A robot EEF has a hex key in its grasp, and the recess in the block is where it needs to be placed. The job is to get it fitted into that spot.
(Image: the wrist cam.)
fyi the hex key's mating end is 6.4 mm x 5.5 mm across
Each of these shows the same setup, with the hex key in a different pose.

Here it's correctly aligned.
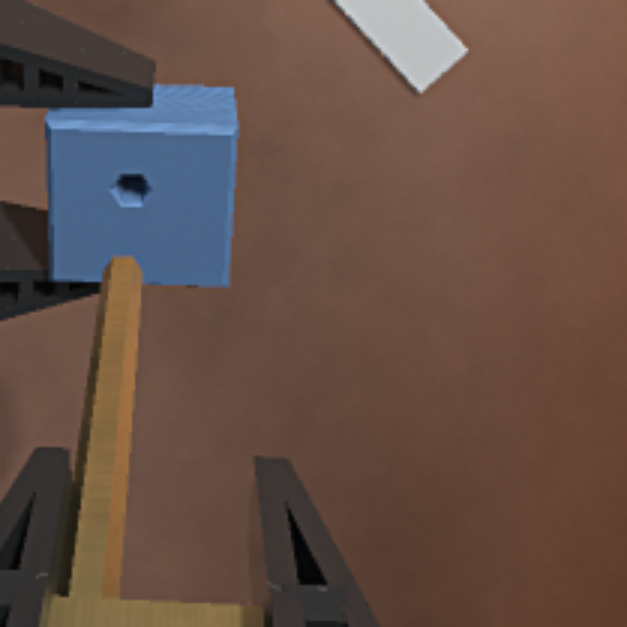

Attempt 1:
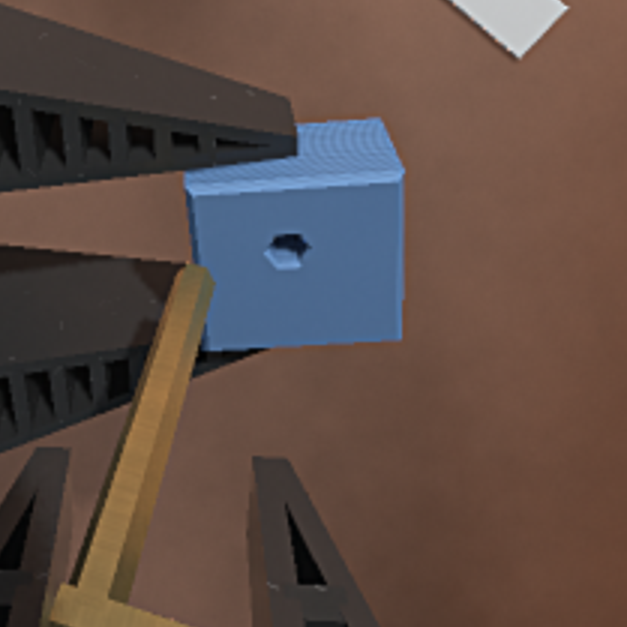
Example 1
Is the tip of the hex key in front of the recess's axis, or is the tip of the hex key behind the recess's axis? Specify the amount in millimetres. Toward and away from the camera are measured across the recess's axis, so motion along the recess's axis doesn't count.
in front, 2 mm

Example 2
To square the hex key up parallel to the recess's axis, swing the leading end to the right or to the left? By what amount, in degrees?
left, 13 degrees

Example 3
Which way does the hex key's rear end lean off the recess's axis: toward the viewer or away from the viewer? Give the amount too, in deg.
toward, 5 degrees

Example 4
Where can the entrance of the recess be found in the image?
(288, 251)

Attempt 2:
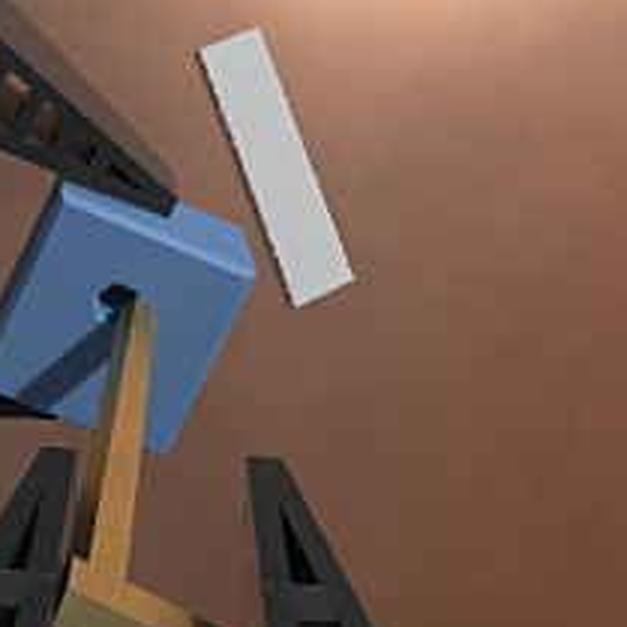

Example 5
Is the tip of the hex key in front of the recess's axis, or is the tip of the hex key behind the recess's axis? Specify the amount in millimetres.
behind, 2 mm

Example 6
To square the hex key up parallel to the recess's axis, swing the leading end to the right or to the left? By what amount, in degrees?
left, 7 degrees

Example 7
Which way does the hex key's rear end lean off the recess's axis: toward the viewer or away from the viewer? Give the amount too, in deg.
toward, 2 degrees

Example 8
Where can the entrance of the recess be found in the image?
(116, 305)

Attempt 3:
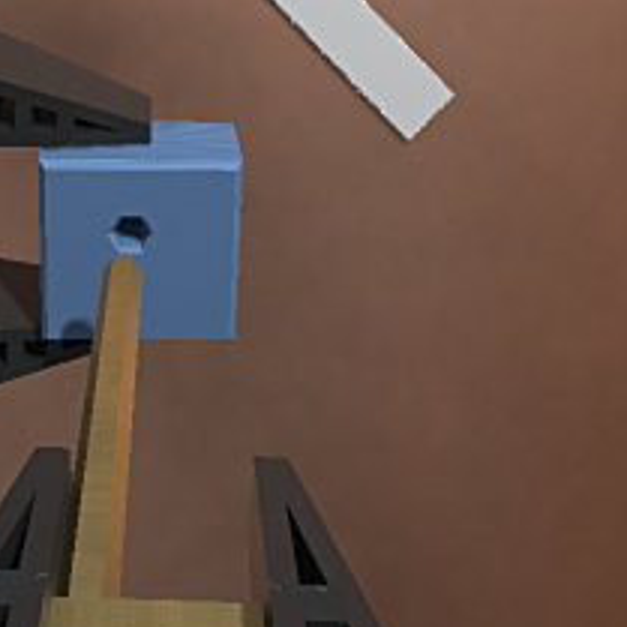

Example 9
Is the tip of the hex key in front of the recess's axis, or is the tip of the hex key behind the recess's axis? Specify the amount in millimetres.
in front, 1 mm

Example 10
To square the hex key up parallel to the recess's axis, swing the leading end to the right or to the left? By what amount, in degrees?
left, 2 degrees

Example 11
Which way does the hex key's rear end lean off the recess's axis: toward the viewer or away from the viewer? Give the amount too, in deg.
away, 5 degrees

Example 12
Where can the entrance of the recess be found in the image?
(130, 234)

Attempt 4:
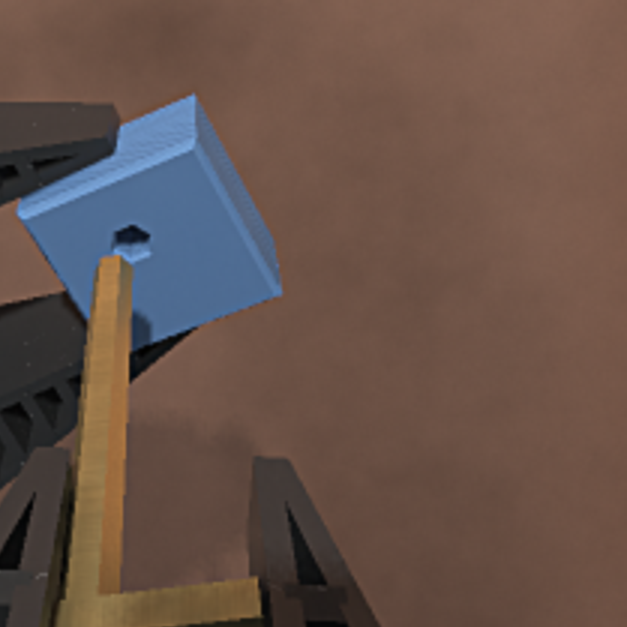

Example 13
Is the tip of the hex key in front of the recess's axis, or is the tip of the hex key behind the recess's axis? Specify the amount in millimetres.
in front, 4 mm

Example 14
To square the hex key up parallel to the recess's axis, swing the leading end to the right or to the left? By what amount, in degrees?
right, 2 degrees

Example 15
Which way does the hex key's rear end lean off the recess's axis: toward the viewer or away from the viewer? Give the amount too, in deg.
0 degrees

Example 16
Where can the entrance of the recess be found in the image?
(131, 243)
